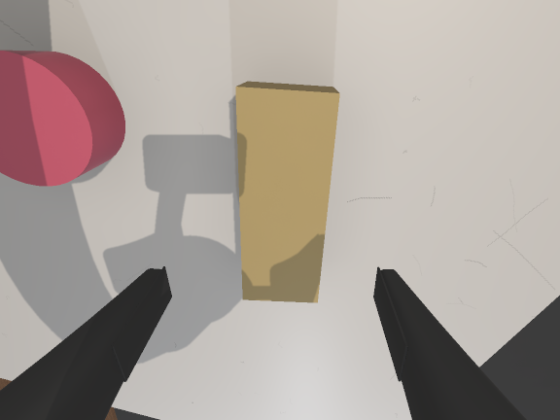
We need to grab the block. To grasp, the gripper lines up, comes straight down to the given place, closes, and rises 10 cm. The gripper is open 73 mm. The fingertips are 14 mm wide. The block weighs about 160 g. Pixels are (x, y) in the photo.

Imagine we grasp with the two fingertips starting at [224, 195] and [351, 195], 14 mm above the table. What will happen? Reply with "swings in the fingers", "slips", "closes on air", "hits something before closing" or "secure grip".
secure grip
